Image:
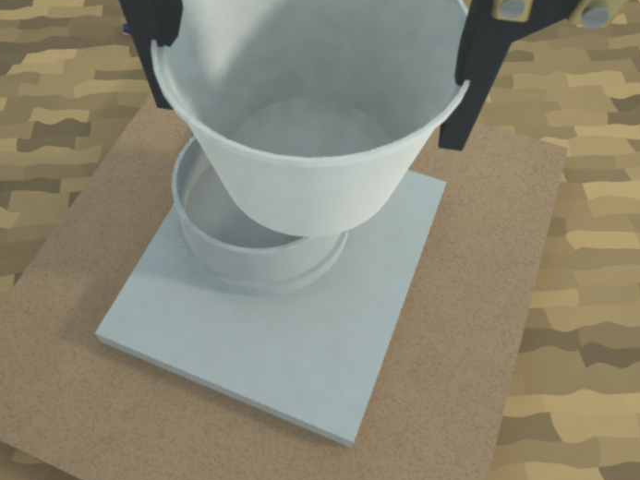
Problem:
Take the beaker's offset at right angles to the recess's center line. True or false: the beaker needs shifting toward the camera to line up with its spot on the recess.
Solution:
False
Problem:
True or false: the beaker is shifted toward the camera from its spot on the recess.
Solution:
True
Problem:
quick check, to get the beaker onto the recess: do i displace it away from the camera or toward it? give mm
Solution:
away from the camera, 10 mm
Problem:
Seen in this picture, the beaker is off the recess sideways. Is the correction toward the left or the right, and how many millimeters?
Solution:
Toward the left, 16 mm
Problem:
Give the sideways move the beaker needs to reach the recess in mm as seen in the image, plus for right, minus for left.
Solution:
-16 mm
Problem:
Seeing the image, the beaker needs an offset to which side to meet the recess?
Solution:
The left
